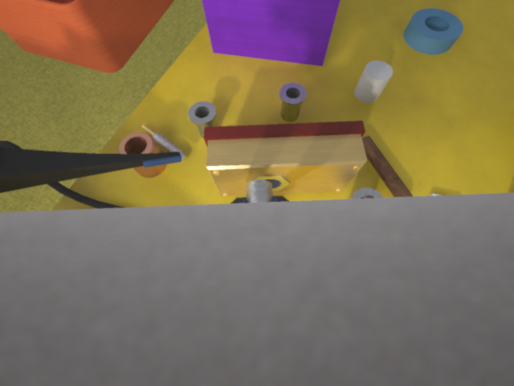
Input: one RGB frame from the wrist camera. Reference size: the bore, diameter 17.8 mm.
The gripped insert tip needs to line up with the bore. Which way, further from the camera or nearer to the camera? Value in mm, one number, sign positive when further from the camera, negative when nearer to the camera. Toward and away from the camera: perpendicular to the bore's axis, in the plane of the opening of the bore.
12.7
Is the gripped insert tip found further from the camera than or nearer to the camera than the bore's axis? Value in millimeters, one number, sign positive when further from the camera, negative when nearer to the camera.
-12.7
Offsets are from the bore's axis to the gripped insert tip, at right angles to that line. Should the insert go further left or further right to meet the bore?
right
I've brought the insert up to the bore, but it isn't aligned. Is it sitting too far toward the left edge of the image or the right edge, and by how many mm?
The left edge, 7.2 mm
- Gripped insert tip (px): [258, 185]
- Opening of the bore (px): [269, 184]
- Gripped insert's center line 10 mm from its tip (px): [259, 199]
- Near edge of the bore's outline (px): [269, 179]
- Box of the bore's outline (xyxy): [257, 179, 281, 189]
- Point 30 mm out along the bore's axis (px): [271, 224]
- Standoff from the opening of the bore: 6.0 mm
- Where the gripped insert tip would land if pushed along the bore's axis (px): [258, 177]
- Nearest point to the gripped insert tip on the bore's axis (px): [269, 191]
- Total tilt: 1 deg
